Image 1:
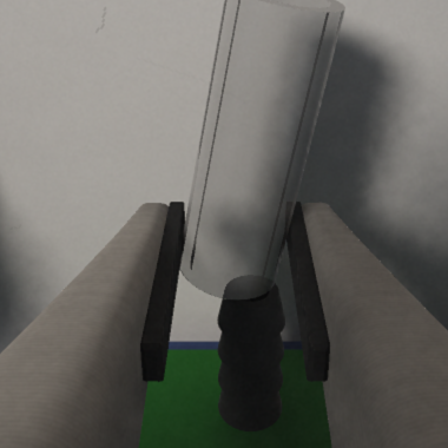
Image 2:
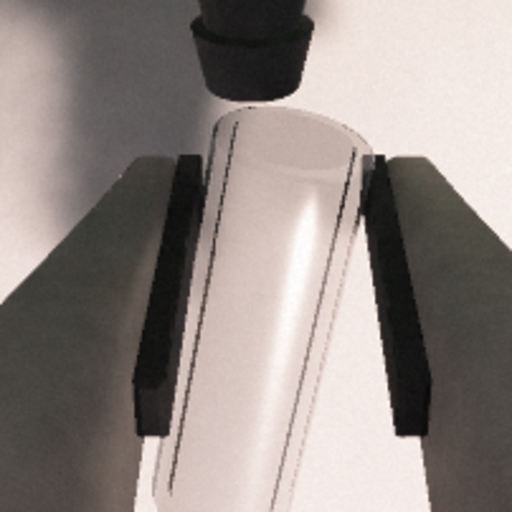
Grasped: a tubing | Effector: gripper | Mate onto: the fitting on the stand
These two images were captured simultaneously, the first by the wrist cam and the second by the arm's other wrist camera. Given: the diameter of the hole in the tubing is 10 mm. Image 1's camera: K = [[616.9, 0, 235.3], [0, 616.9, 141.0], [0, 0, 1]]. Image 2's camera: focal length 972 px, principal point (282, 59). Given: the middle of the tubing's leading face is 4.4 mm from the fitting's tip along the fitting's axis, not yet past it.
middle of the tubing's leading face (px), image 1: (227, 268)
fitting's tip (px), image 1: (251, 290)
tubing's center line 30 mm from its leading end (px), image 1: (273, 53)
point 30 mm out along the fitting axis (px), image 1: (254, 81)
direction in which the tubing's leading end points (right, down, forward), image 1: [-0.18, 0.90, 0.40]
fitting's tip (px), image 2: (253, 83)
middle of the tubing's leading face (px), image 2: (295, 139)
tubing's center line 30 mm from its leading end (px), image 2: (234, 433)
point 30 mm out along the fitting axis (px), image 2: (256, 383)
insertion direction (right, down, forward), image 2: [0.00, -0.92, -0.38]
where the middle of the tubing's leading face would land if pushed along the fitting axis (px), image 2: (295, 89)
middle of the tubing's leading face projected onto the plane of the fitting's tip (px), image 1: (227, 296)

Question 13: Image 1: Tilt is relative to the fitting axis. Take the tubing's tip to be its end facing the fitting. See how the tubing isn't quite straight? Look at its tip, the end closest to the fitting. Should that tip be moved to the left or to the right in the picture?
Right

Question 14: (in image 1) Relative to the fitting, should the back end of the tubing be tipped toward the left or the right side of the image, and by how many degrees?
Toward the left side, 10 degrees

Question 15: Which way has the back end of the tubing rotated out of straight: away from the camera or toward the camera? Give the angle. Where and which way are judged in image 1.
Toward the camera, 2°

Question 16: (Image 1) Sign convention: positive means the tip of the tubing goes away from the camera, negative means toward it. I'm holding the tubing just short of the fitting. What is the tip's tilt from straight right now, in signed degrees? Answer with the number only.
2

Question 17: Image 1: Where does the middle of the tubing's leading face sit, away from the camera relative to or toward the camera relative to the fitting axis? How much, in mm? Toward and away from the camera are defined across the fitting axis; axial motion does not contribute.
toward, 1.3 mm

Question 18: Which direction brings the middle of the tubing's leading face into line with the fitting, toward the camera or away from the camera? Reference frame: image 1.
away
